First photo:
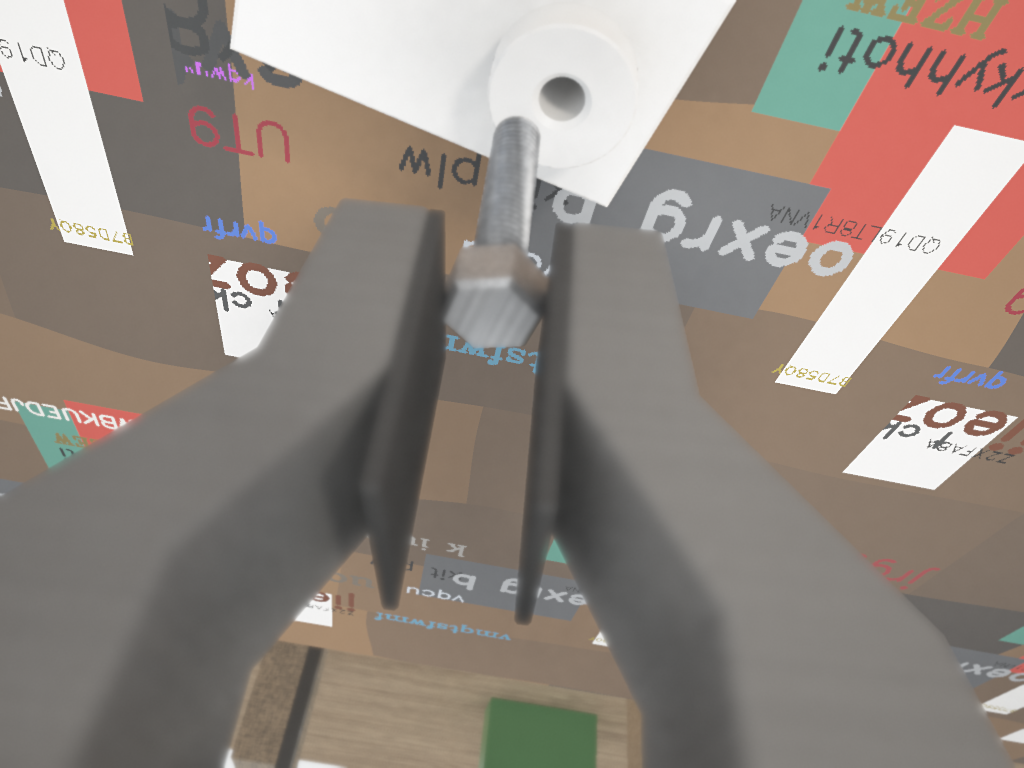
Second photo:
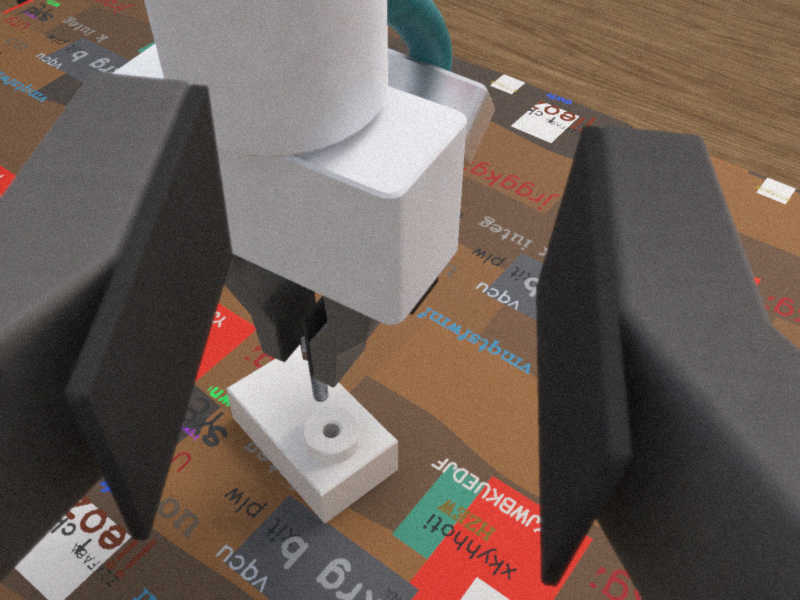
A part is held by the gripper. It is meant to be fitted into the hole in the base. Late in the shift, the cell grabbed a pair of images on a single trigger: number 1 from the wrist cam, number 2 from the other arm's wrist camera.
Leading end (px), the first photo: [517, 136]
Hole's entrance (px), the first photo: [561, 102]
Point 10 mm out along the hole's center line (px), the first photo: [557, 139]
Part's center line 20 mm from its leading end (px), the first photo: [502, 237]
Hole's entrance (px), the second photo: [330, 429]
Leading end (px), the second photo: [320, 395]
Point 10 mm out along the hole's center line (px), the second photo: [329, 413]
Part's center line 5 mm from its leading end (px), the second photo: [319, 388]
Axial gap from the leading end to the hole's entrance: 14.6 mm
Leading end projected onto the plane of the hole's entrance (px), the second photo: [323, 418]
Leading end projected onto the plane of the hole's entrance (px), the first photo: [526, 82]
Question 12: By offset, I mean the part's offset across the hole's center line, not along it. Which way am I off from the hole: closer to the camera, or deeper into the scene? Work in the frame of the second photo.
Deeper into the scene.
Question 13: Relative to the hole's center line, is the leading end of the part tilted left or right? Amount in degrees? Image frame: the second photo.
1 degree right
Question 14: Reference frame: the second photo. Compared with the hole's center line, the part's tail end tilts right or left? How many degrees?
1 degree left
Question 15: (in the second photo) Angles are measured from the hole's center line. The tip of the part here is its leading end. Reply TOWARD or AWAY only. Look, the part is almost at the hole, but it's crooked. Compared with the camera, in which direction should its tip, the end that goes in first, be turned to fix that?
TOWARD
